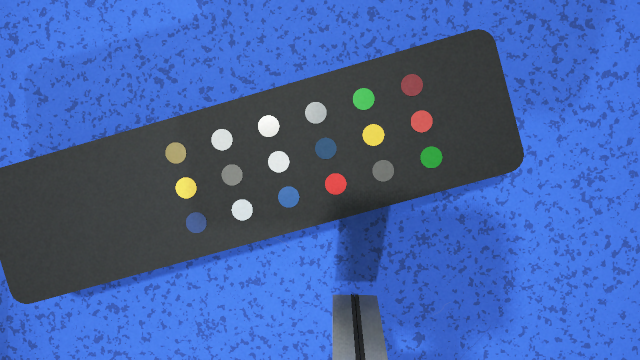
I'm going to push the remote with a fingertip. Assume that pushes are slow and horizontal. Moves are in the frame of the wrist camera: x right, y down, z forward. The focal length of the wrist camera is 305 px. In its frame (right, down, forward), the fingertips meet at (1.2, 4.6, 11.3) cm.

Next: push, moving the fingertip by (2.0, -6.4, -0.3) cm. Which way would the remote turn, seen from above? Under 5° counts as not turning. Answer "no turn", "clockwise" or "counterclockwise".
counterclockwise

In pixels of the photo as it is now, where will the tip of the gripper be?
(411, 129)

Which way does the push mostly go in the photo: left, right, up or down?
up

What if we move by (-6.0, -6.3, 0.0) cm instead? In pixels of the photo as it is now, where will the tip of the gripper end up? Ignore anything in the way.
(190, 133)

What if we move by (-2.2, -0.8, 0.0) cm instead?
(295, 281)

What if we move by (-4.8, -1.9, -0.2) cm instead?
(221, 253)
